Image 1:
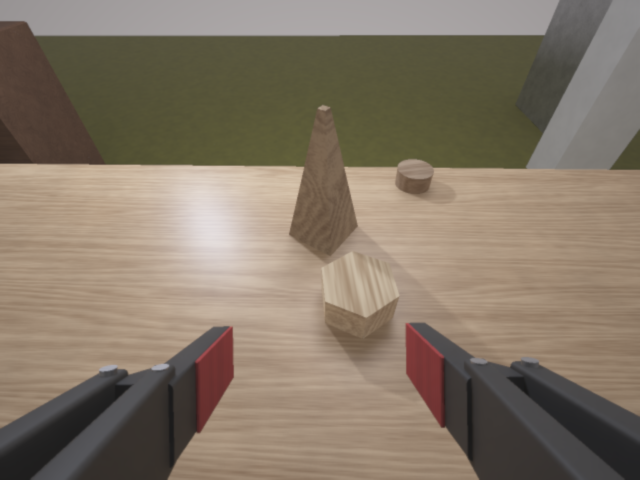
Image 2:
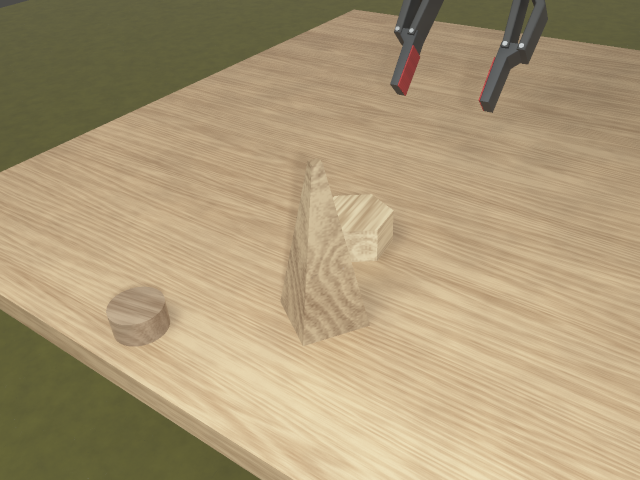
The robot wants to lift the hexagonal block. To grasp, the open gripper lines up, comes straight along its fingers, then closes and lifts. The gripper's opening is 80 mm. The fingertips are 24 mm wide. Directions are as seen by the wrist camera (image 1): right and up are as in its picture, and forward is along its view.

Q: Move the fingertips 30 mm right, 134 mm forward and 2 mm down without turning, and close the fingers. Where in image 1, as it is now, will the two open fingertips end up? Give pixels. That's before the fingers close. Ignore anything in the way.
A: (308, 301) and (399, 299)

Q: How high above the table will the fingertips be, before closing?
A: 20 mm

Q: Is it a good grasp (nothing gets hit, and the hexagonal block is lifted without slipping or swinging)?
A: Yes

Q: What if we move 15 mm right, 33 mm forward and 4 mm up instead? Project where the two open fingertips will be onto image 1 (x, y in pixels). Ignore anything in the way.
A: (276, 325) and (417, 322)

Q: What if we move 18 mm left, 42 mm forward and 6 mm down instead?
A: (222, 337) and (356, 335)
